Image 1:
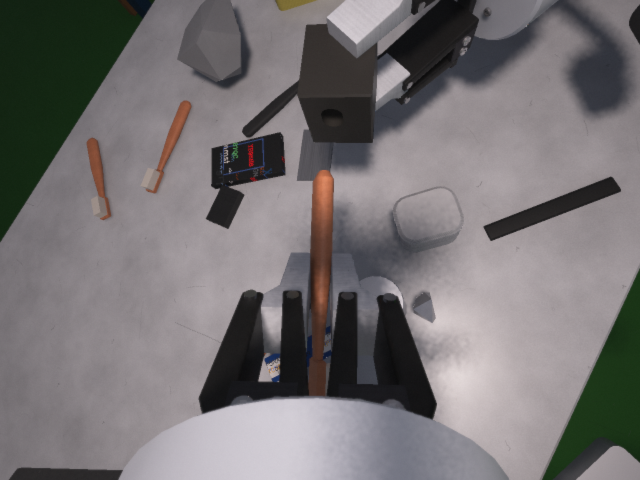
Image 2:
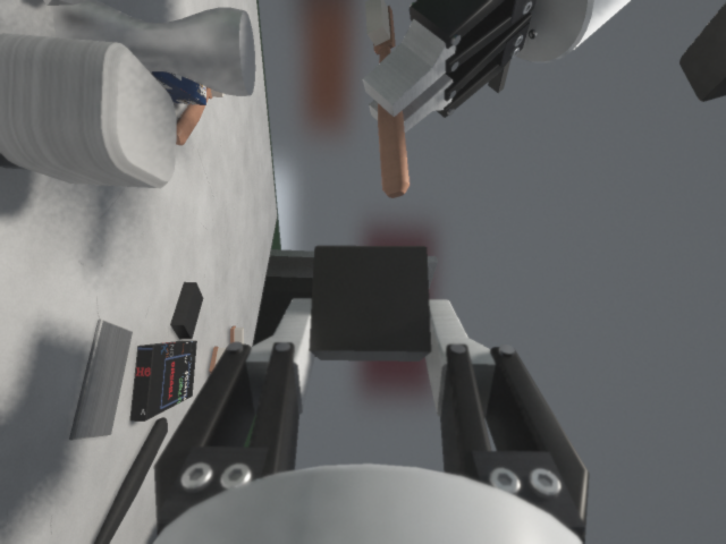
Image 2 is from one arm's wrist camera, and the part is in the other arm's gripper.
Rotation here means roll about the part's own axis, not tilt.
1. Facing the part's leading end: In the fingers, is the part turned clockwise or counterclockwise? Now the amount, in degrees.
19 degrees counterclockwise
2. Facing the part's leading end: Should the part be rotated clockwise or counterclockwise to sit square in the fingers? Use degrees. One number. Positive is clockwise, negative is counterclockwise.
+19
